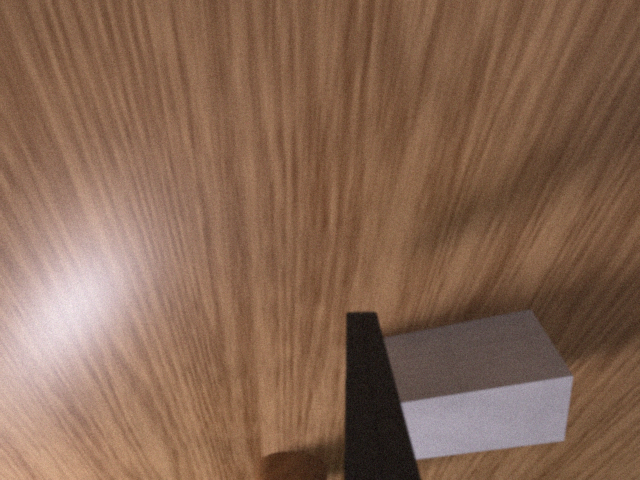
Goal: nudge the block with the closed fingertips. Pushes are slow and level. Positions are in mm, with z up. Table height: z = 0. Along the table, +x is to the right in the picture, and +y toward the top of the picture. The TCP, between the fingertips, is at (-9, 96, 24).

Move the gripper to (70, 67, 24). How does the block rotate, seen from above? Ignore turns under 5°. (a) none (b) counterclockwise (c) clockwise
c
